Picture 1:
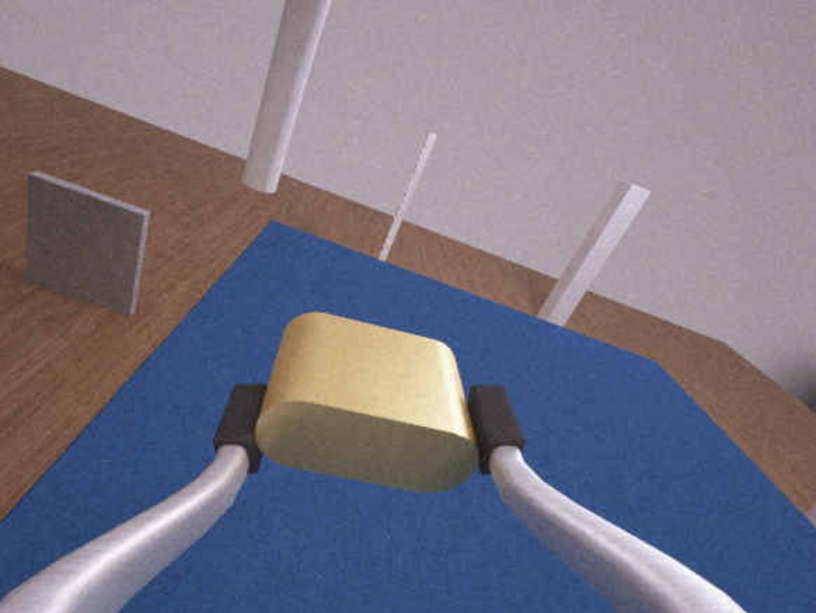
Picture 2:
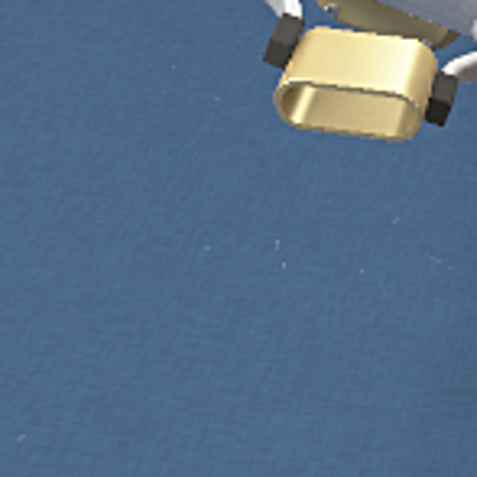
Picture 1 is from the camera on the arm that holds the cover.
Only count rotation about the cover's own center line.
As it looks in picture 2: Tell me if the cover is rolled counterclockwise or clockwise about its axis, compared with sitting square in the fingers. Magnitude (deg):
counterclockwise, 16 degrees
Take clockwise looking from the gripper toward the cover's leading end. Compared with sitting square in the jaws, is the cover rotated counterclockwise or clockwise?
clockwise
